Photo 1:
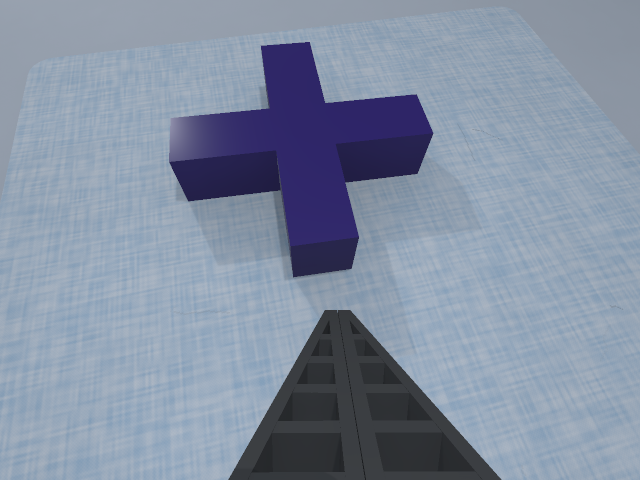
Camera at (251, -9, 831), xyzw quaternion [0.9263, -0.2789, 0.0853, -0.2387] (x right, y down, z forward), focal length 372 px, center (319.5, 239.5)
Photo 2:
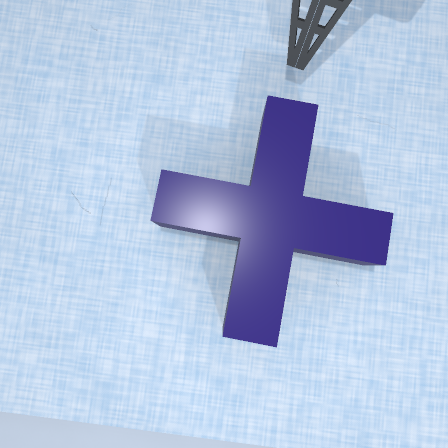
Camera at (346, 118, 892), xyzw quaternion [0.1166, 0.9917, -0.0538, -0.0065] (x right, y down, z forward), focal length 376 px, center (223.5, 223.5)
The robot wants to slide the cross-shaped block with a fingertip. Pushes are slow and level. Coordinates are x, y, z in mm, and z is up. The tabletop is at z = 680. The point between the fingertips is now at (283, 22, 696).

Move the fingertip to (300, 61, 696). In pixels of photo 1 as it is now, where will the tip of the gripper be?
(317, 220)

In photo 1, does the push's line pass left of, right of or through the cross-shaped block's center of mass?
Through it

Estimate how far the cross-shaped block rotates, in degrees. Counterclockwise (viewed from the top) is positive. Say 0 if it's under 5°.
0

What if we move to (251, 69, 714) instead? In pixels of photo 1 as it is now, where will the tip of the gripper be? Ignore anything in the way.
(191, 239)

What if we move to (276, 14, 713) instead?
(336, 330)
